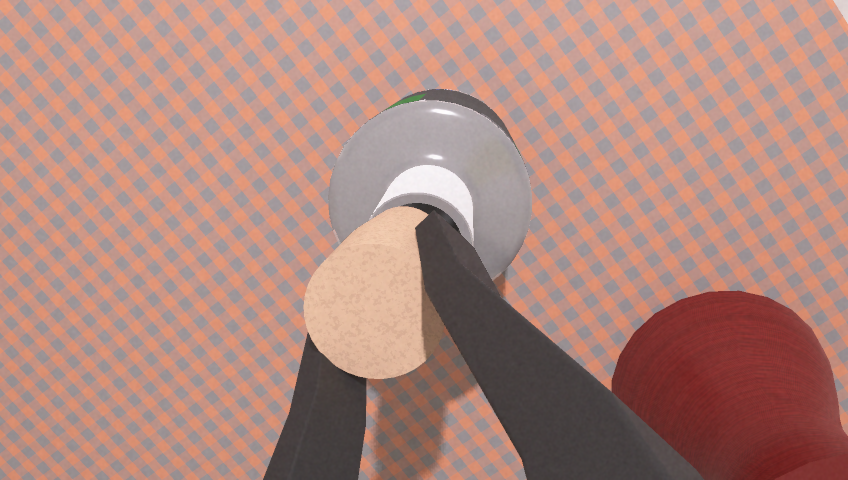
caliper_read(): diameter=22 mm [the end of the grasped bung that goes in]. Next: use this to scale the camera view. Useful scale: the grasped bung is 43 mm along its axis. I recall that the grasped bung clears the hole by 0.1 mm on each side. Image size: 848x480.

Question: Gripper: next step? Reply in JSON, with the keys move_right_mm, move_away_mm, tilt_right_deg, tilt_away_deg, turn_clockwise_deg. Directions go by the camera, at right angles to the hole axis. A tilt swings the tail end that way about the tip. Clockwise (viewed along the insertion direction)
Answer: {"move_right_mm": 3.1, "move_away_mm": 4.1, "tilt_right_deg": 2, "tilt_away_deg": 0, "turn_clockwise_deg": 0}

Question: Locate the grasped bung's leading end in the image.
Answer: (404, 245)

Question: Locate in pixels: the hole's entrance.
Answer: (417, 247)

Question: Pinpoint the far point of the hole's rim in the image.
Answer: (404, 288)

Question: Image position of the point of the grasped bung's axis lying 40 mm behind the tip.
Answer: (376, 307)

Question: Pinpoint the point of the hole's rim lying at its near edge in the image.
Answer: (430, 205)

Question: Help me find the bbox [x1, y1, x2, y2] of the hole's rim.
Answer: [372, 203, 463, 290]

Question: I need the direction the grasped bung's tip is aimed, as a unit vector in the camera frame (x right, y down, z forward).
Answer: [0.09, -0.25, 0.96]

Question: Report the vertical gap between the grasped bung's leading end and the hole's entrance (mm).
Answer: 16.1 mm

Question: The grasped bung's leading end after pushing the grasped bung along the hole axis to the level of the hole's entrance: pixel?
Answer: (410, 228)

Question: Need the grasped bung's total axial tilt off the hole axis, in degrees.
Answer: 1.5°
